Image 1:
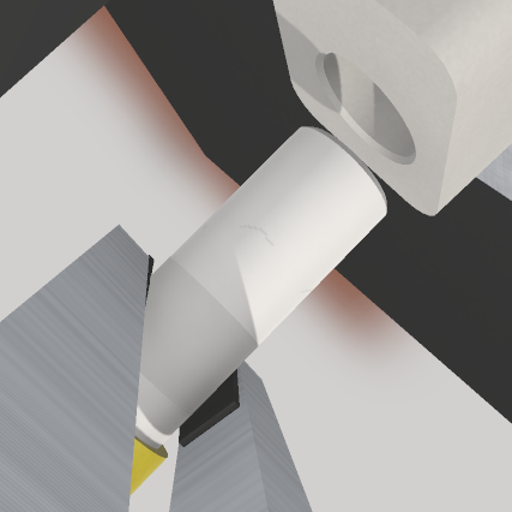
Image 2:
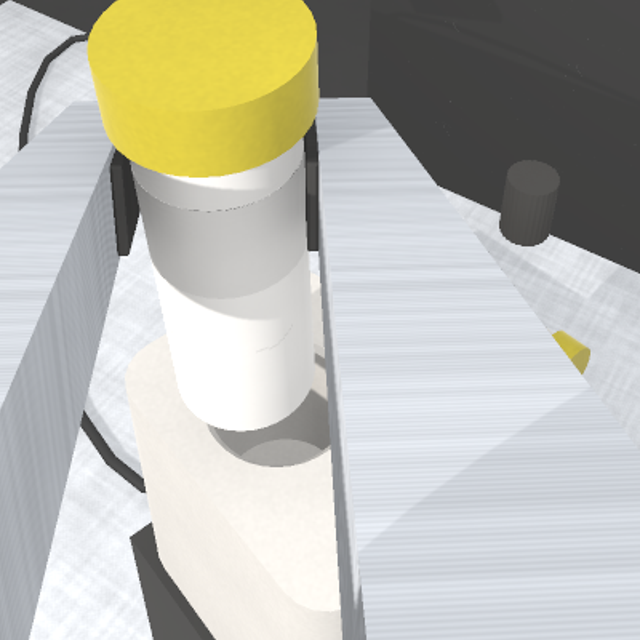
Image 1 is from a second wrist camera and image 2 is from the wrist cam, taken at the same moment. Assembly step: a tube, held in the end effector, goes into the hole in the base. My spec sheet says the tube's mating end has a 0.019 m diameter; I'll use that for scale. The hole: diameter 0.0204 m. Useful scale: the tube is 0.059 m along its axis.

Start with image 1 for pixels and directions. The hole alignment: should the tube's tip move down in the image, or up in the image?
Up
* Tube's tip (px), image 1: (345, 168)
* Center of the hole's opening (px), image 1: (364, 110)
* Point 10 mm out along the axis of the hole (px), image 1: (317, 153)
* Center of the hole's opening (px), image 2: (279, 398)
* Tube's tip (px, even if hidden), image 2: (246, 373)
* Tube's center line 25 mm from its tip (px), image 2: (231, 256)
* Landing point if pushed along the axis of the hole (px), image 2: (249, 409)
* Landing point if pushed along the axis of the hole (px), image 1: (385, 132)
